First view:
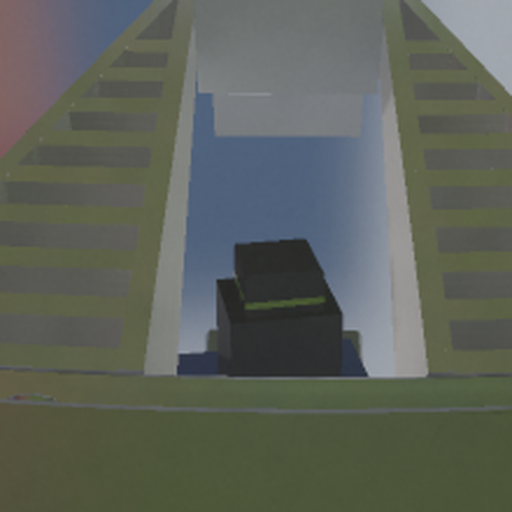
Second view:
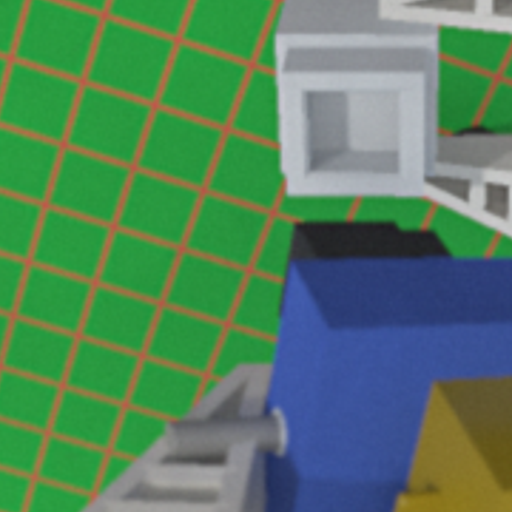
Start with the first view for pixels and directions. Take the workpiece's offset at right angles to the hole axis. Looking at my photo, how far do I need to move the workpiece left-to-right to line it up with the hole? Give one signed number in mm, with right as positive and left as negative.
+1.3 mm
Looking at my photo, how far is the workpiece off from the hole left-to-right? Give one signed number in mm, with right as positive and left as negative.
-1.3 mm
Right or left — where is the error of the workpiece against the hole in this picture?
Left
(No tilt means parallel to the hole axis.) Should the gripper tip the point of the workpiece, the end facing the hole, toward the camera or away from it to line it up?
Toward the camera
